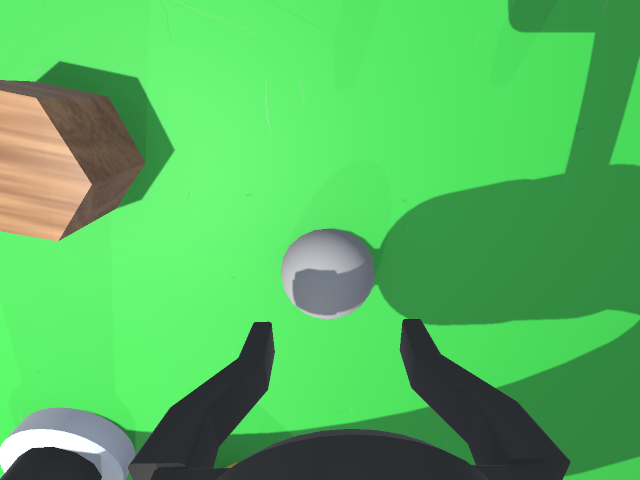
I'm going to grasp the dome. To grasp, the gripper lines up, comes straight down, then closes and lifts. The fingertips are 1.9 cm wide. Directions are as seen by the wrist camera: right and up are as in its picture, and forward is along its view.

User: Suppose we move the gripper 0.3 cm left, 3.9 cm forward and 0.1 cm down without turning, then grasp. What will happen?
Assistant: It slips out of the fingers as they lift.

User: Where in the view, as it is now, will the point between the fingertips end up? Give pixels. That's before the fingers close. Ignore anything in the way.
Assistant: (327, 318)
